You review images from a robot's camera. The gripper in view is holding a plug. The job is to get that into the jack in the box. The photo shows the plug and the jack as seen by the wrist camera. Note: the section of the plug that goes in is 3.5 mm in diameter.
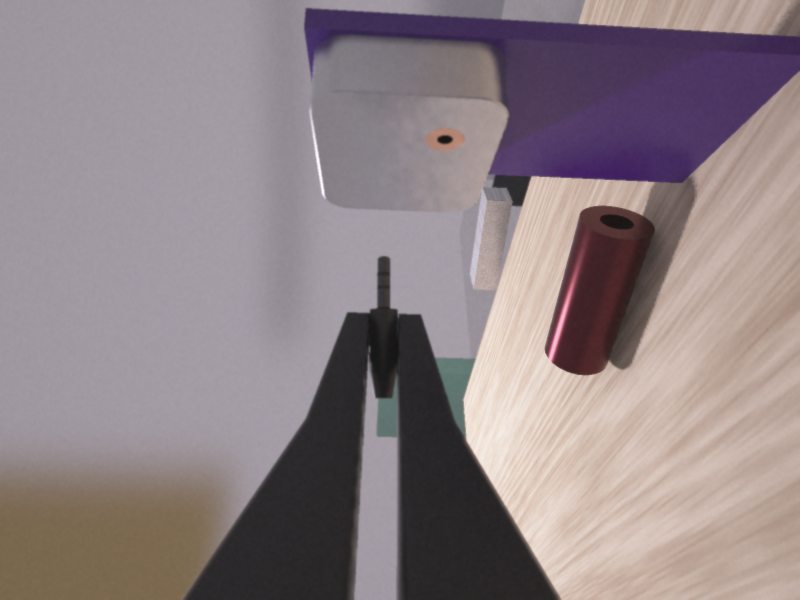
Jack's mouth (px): (444, 139)
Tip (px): (383, 257)
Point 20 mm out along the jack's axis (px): (445, 213)
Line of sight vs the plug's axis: 78°
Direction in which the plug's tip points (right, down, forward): [0.00, -0.99, 0.13]
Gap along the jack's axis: 23.8 mm
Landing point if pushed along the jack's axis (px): (386, 177)
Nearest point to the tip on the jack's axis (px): (445, 227)
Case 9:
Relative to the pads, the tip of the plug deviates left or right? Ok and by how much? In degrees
Left, 1°
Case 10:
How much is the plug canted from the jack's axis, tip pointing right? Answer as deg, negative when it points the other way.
-1
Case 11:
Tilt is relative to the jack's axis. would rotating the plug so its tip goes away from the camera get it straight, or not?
yes
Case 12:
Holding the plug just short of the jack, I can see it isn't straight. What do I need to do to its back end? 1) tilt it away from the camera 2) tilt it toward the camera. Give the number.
2
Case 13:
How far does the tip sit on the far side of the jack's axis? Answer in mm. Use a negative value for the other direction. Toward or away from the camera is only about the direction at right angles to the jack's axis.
18.5
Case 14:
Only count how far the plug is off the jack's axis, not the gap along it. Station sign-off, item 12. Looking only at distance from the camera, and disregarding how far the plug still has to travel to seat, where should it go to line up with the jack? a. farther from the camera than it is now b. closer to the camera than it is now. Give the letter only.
b
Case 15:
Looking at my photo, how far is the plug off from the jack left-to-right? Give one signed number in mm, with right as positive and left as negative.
-15.1 mm
